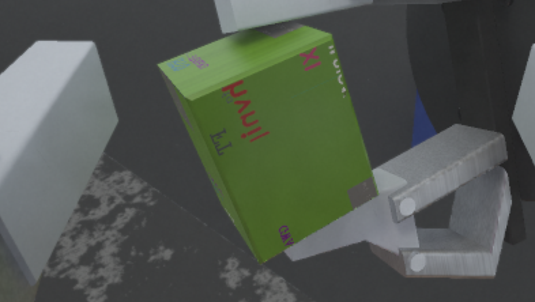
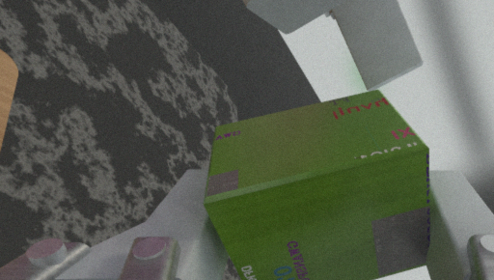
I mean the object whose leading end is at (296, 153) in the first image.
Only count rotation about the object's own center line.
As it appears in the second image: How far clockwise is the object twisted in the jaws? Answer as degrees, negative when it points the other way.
-9.9
